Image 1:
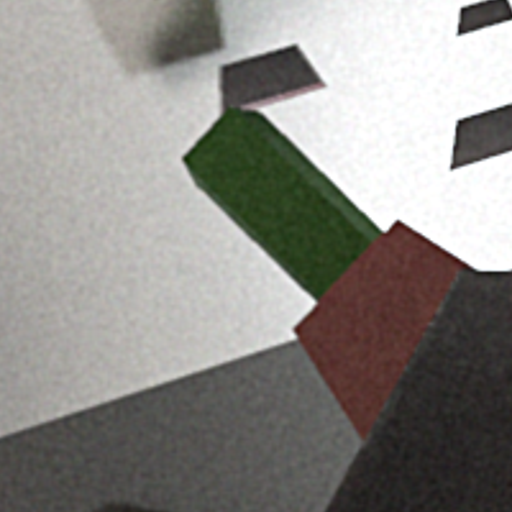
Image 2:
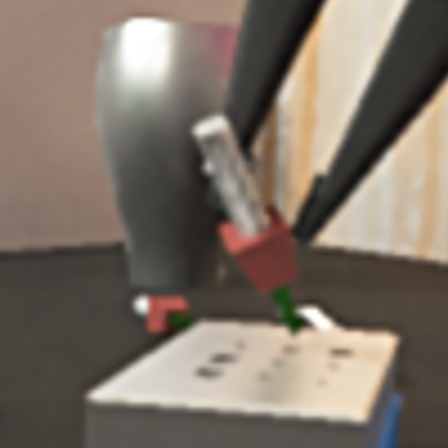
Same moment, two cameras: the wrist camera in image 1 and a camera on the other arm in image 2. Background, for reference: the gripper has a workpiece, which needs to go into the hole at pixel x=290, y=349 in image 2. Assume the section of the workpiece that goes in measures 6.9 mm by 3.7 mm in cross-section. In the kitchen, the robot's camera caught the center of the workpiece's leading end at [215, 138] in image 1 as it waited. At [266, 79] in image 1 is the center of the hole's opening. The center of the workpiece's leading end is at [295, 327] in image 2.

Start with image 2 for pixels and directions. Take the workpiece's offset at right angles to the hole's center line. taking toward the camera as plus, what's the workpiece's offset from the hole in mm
-5 mm
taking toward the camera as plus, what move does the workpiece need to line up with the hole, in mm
+5 mm
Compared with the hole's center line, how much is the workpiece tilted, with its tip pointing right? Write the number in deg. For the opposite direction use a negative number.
22
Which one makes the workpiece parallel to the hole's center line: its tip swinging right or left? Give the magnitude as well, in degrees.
22° left
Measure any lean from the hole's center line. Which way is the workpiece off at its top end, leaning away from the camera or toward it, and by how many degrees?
Toward the camera, 23°
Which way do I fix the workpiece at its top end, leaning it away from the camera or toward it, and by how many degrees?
Away from the camera, 23°
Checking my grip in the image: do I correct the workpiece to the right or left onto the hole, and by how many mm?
Left, 1 mm
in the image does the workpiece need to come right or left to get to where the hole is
left
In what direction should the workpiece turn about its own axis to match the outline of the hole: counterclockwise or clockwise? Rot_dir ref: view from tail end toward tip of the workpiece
Clockwise
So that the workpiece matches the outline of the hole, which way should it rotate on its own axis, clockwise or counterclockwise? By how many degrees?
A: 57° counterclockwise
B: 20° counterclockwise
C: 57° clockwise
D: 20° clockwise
D
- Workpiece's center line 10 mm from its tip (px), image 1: [318, 239]
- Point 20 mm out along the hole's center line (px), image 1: [345, 288]
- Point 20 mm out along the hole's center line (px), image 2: [295, 262]
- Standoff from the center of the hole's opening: 4 mm
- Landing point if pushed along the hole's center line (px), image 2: [294, 345]
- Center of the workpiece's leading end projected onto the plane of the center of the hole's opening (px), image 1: [200, 96]
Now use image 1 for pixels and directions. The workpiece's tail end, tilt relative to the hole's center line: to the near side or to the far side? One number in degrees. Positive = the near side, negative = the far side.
-20
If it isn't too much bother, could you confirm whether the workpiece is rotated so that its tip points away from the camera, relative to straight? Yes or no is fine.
No
